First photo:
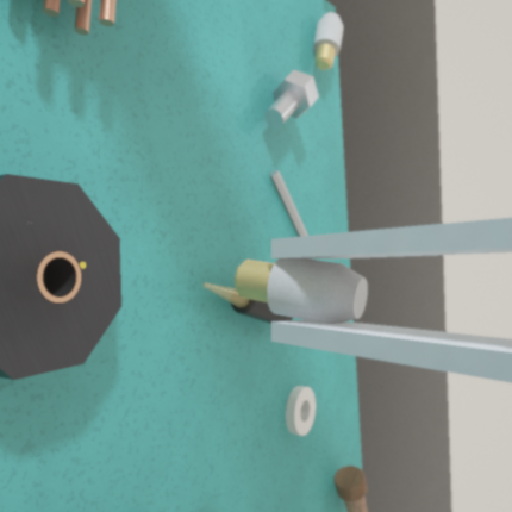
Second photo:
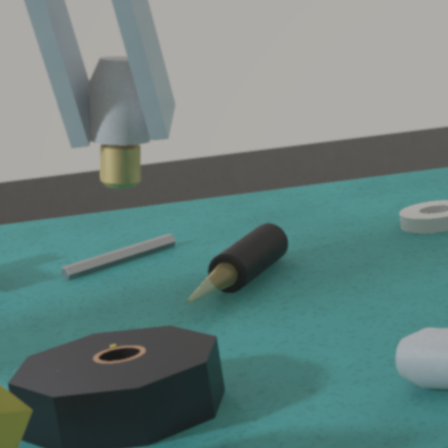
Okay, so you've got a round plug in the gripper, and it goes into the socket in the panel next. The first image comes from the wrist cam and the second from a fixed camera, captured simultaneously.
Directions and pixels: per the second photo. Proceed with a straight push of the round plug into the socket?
Not yet. Swing the round plug's tail end 8.7 degrees left, pivoting on its leading end. Move the round plug 8.7 mm left and 31.2 mm to the near side. Then push it straight in.
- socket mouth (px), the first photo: x=60, y=277
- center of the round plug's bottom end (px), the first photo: x=241, y=277
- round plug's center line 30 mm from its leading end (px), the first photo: x=331, y=293
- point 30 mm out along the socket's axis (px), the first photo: x=133, y=277
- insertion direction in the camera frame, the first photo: [-0.87, 0.00, 0.49]
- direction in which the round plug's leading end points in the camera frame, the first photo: [-0.88, -0.14, 0.45]
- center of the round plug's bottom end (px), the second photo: x=120, y=186
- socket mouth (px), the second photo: x=119, y=354
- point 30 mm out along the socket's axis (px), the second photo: x=102, y=256
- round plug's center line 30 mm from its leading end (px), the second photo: x=119, y=87
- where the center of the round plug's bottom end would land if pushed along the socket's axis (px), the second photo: x=143, y=320
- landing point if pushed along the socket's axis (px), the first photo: x=138, y=277
